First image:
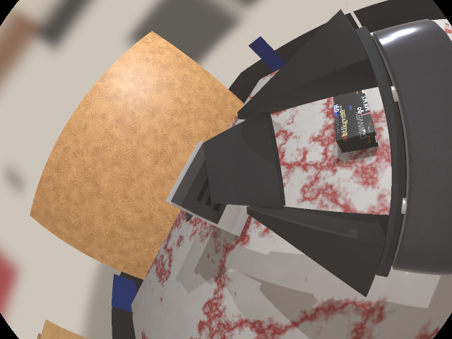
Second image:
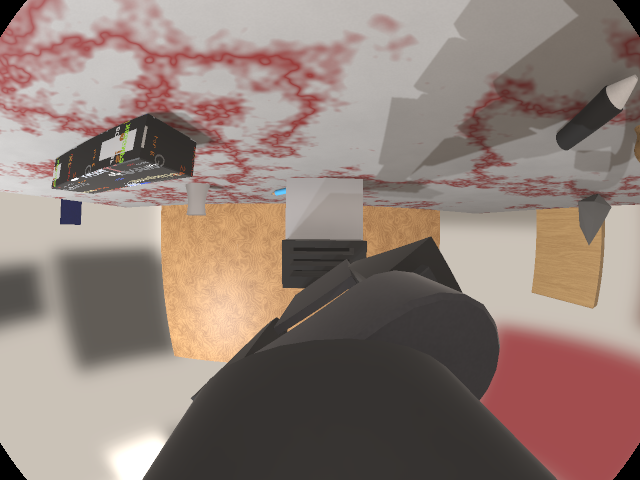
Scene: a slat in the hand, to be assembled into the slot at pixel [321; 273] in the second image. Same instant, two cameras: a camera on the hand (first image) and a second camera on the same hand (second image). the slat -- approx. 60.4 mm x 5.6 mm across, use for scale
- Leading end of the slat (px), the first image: [209, 172]
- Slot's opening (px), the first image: [212, 174]
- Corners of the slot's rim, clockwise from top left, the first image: [222, 148], [226, 151], [201, 202], [196, 199]
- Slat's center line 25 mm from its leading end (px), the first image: [223, 169]
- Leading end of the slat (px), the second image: [322, 279]
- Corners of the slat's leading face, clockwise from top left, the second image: [295, 294], [346, 258], [350, 263], [298, 299]
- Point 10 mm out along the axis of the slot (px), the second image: [321, 275]
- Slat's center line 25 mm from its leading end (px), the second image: [320, 285]
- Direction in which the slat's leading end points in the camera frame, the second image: [0.08, -0.04, 1.00]
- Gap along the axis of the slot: 0.3 cm
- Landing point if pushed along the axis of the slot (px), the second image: [322, 279]
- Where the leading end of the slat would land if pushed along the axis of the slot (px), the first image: [207, 172]
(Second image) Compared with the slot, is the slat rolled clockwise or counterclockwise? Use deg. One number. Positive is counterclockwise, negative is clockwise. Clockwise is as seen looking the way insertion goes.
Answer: 37
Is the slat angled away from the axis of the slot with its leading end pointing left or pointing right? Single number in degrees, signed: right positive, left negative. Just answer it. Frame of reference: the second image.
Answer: 4
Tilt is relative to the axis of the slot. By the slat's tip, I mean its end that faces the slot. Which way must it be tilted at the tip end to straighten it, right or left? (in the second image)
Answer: left
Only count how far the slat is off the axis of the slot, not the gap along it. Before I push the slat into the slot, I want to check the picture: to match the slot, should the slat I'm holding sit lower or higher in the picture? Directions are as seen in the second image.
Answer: higher
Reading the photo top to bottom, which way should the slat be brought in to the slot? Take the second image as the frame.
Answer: Toward the top
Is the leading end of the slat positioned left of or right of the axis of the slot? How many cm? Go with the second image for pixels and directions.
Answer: 0.1 cm right
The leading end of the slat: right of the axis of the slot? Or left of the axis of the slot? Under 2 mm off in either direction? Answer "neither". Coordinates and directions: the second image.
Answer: neither
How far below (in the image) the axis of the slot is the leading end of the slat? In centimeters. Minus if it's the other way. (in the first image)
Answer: -0.2
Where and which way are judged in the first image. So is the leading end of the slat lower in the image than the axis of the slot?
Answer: No
